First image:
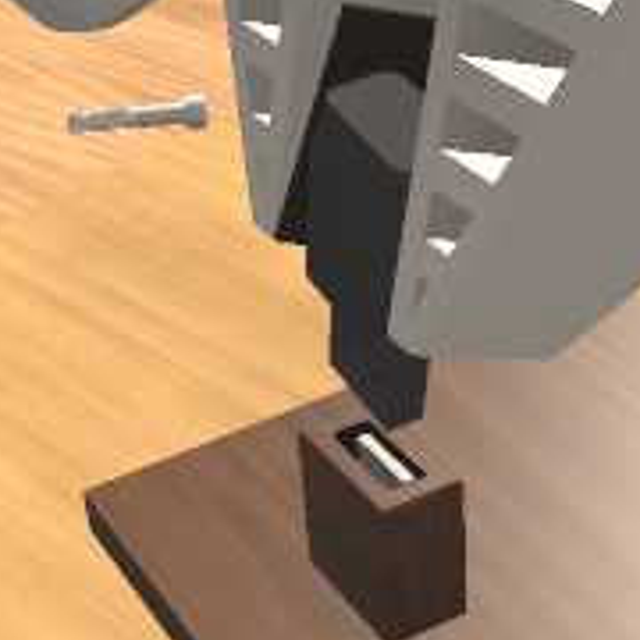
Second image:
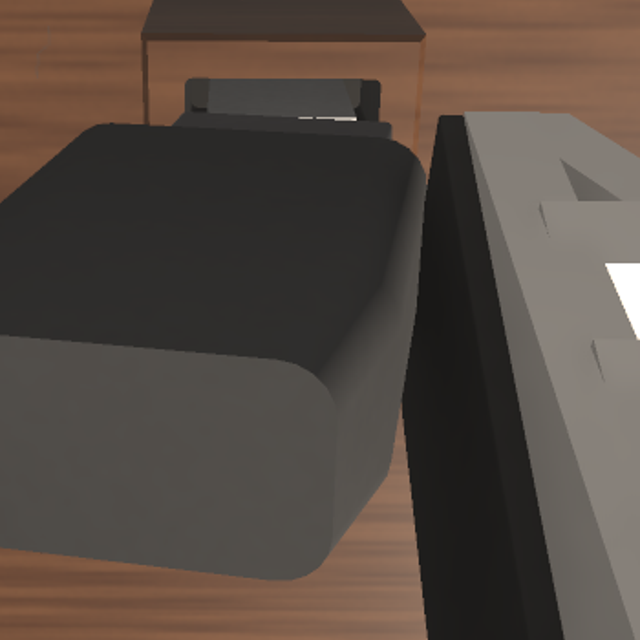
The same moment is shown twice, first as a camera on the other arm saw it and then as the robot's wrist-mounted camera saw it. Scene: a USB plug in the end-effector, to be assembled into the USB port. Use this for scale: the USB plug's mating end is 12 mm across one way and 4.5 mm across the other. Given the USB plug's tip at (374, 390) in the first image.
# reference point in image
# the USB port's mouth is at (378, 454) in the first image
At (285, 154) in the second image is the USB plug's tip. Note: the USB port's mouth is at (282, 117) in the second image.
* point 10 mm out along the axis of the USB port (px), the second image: (288, 162)
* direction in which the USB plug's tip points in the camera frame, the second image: [0.20, -0.45, 0.87]
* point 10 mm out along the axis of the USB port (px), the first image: (373, 378)
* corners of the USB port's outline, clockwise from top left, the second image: (184, 78), (381, 79), (376, 154), (185, 153)
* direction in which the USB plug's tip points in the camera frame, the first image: [0.04, 0.67, 0.74]
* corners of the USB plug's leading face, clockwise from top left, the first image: (326, 362), (363, 348), (424, 419), (386, 434)
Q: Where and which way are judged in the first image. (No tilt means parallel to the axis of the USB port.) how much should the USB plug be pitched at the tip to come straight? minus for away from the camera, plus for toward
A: +10°
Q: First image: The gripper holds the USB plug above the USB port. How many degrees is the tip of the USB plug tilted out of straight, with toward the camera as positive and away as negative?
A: -10°
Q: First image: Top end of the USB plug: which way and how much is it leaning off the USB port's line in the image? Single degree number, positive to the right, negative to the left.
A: 6°
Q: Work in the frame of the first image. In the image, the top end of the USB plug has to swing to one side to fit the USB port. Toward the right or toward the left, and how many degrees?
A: Toward the left, 6°
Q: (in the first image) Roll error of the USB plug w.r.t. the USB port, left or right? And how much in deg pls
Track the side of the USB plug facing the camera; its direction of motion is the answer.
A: 0 degrees
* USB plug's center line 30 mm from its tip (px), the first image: (394, 158)
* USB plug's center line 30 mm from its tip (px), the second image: (146, 397)
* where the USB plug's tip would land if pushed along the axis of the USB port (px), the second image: (280, 116)
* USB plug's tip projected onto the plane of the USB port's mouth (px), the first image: (378, 455)
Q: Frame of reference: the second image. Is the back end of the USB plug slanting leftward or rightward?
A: It slants leftward.
